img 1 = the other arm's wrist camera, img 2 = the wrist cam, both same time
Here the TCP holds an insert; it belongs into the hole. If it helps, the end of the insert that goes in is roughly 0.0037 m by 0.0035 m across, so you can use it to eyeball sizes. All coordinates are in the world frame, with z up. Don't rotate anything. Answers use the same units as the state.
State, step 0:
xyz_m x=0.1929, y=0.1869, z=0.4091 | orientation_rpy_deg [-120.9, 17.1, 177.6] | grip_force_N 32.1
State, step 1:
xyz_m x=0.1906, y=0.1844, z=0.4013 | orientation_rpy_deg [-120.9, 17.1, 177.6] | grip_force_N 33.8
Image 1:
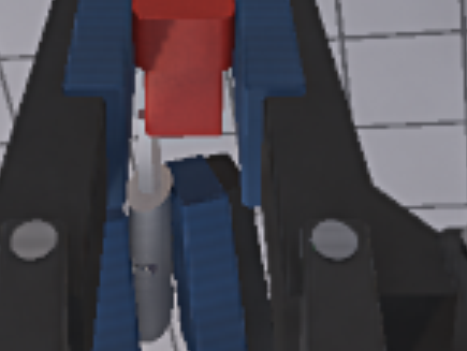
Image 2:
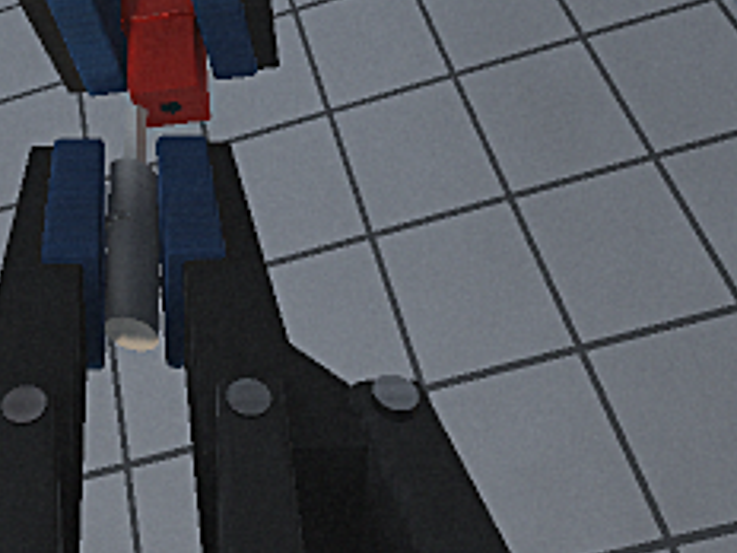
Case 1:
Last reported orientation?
[-120.9, 17.1, 177.6]

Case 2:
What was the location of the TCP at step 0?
x=0.1929, y=0.1869, z=0.4091

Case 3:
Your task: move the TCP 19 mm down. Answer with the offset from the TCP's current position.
x=0.0000, y=0.0000, z=-0.0190
